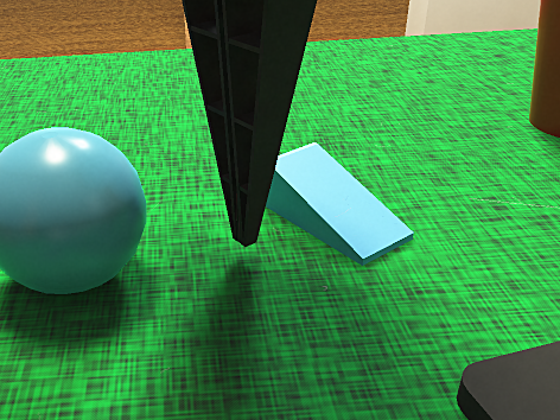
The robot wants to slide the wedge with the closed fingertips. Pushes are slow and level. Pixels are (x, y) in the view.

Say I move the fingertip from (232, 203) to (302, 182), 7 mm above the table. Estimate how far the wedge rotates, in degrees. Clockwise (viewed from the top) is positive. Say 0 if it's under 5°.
29
